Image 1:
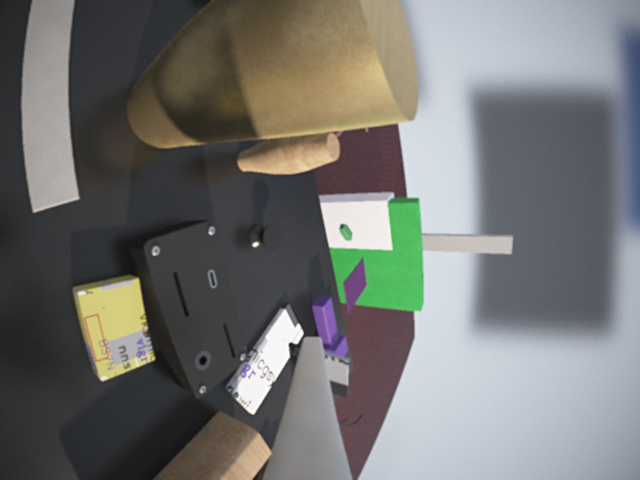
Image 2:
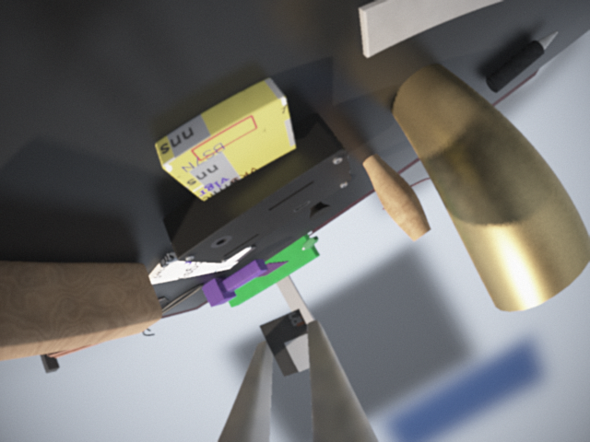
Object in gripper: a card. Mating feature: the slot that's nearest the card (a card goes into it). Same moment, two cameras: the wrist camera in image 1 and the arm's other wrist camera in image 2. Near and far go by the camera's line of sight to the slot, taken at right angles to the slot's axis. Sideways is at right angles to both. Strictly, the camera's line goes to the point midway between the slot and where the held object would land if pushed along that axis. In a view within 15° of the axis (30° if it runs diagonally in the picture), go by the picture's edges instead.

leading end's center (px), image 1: [290, 361]
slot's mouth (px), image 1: [229, 341]
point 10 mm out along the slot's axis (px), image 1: [241, 345]
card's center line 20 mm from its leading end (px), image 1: [325, 372]
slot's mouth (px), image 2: [240, 245]
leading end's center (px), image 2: [278, 317]
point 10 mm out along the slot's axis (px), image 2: [248, 261]
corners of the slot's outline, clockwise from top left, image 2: [223, 256], [257, 234], [259, 234], [225, 256]
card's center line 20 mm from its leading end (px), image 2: [294, 350]
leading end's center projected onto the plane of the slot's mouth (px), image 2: [240, 245]
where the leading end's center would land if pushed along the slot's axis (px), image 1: [229, 341]
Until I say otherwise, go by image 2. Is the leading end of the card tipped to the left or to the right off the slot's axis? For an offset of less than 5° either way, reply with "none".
none
